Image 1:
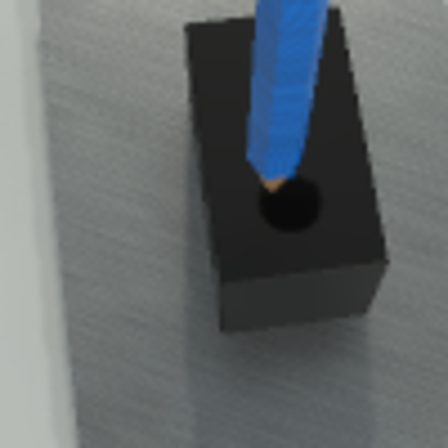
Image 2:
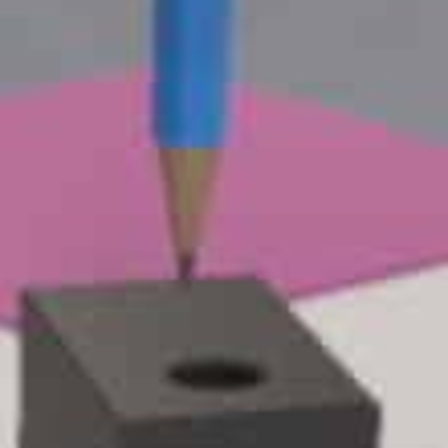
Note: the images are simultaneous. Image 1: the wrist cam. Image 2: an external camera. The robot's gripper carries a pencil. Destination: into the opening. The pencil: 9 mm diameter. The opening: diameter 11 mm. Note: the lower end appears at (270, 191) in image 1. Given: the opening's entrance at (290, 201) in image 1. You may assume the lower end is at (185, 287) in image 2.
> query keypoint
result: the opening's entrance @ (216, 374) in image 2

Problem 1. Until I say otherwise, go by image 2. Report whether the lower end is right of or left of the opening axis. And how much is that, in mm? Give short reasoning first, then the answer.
Lower end at (185, 287), opening at (216, 374)
Gap along the axis ≈ 11.1 mm
Pushed straight in, it lands at (183, 380)
Its miss has a component of 33.0 px left
Scale that way ≈ 8.7 px/mm
Offset = 33.0 / 8.7 = 3.8 mm
Answer: Left, 3.8 mm

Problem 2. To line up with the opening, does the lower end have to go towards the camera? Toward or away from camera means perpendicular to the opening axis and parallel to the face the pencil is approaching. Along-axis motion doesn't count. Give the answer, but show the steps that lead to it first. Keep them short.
Image 2: lower end at (185, 287), opening at (216, 374)
Image 1: lower end at (270, 191), opening at (290, 201)
Let g be the gap along the axis, d the offset away from image 2's camera, and s the offset to the right in image 2
s ≈ -3.8 mm
In image 2 it looks 9.8 mm out along the axis: 0.95 g + 0.31 d = 9.8
In image 1 it looks 1.3 mm out along the axis: 0.33 g + 0.94 d + 0.03 s = 1.3
Solving: g = 11.1 mm, d = -2.4 mm
Answer: No
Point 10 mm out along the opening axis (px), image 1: (293, 182)
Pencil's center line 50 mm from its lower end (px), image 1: (285, 69)
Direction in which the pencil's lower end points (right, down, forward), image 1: [-0.01, 0.38, 0.93]
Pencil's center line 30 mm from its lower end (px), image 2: (192, 31)
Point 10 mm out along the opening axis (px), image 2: (218, 291)
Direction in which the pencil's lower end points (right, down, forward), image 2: [-0.06, 0.96, 0.26]
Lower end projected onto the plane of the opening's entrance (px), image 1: (268, 211)
